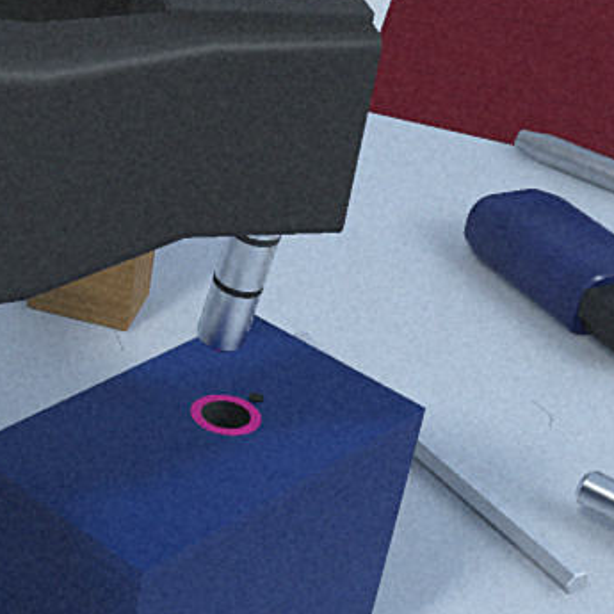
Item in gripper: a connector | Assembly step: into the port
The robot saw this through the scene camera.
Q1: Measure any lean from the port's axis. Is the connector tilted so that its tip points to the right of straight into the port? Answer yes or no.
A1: no

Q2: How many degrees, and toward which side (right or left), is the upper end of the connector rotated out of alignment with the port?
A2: 7° to the right

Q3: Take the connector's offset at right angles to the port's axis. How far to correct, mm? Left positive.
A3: -2.5 mm

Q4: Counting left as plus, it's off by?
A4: 2.5 mm
